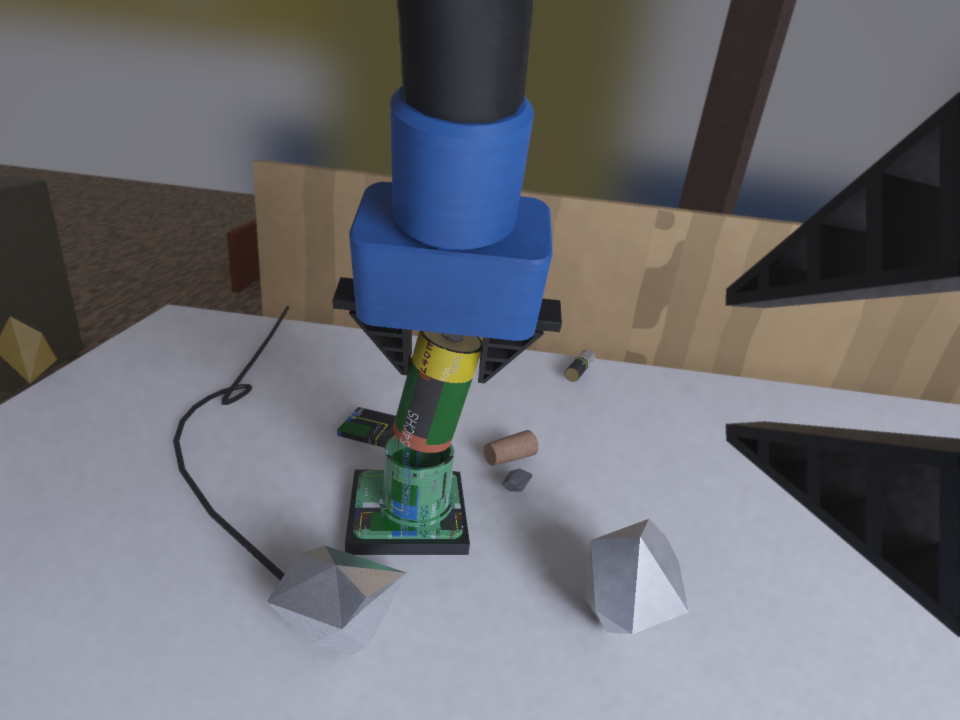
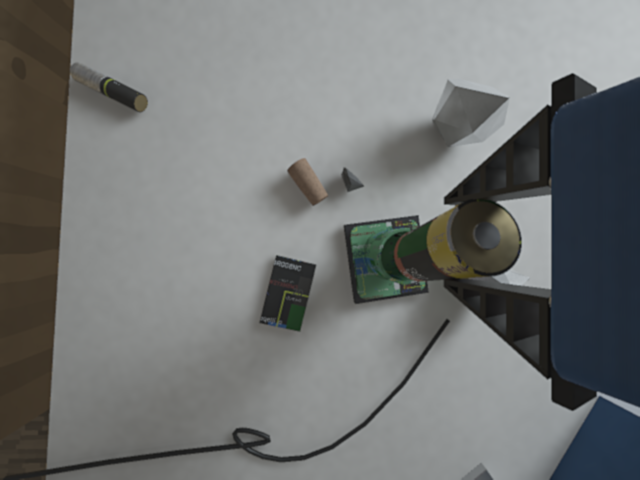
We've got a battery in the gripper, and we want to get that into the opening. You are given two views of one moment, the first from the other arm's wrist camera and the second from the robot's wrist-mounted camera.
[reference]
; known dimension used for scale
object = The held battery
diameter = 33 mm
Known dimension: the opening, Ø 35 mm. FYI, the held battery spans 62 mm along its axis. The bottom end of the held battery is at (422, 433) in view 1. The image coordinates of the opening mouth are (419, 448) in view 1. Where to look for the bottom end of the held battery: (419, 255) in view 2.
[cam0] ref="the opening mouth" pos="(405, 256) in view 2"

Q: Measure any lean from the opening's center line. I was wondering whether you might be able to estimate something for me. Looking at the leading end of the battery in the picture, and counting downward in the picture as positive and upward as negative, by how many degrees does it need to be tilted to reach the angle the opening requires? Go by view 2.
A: -11°

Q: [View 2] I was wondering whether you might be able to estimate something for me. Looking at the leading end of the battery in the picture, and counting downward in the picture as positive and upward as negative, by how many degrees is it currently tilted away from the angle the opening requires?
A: +11°

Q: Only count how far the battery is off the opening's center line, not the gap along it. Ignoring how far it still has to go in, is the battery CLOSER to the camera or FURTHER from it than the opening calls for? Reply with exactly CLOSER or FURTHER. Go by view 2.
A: FURTHER

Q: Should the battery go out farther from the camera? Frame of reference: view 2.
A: No
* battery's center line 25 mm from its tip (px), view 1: (433, 396)
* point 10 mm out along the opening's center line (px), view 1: (420, 434)
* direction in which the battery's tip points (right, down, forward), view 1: [-0.28, 0.85, 0.44]
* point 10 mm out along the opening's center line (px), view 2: (411, 257)
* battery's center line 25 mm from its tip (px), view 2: (439, 249)
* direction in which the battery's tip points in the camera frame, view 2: [-0.10, 0.19, 0.98]
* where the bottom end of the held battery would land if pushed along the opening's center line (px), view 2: (410, 254)
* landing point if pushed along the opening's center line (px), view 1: (421, 453)

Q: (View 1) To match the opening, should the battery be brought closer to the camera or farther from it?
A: Farther

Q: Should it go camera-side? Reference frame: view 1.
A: No.
